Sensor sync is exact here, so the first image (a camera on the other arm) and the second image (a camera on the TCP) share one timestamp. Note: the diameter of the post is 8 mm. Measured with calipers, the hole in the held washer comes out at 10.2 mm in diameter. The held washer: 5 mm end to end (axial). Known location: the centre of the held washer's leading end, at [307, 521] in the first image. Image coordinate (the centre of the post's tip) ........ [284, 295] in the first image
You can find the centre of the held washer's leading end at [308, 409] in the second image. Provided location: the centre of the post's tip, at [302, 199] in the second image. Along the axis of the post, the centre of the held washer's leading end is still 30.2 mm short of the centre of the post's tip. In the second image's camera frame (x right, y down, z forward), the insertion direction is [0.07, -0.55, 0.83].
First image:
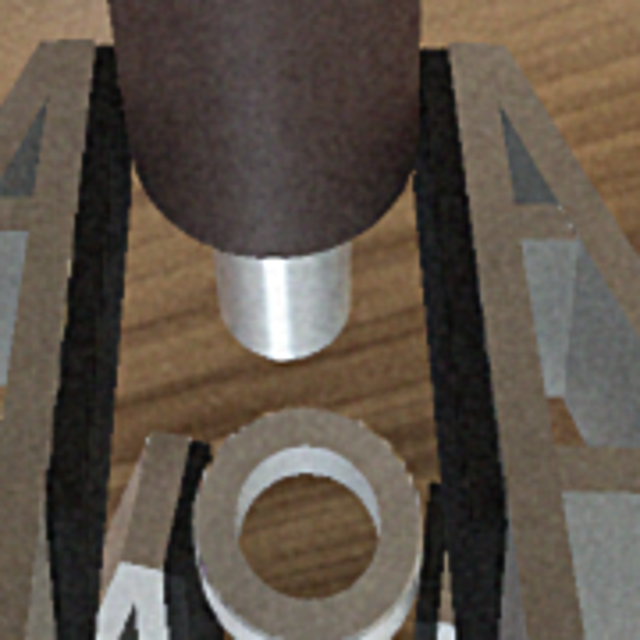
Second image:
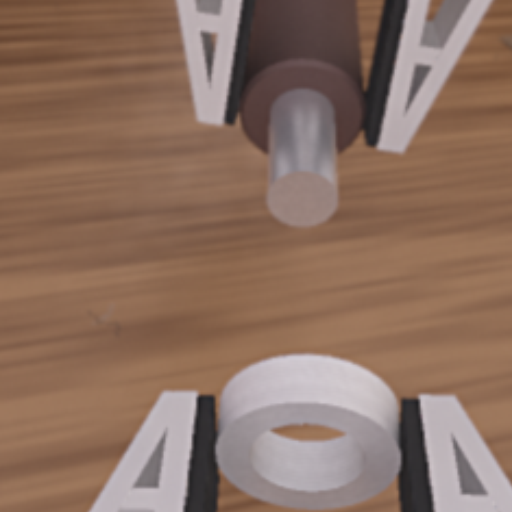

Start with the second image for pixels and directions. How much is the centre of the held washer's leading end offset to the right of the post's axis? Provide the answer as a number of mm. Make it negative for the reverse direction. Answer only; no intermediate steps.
0

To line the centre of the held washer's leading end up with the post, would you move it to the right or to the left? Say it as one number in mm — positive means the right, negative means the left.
0

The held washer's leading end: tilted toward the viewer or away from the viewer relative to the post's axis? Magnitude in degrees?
Toward, 6 degrees

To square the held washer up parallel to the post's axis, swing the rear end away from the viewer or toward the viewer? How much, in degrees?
Toward, 6 degrees

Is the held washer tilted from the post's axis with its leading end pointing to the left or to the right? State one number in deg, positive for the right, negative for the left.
1

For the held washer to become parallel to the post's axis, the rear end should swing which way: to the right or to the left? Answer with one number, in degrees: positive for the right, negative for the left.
1

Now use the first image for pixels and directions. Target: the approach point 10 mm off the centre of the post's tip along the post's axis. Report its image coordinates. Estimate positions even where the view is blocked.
[290, 379]

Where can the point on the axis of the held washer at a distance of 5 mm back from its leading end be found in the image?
[308, 545]

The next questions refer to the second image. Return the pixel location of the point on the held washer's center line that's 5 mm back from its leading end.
[307, 456]

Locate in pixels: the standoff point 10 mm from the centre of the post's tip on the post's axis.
[302, 258]

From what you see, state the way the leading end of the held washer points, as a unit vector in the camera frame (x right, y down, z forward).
[0.09, -0.63, 0.77]

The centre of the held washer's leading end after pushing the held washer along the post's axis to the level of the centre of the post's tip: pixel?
[306, 201]

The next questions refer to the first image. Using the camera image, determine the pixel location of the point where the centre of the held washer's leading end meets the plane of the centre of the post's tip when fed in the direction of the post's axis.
[293, 292]
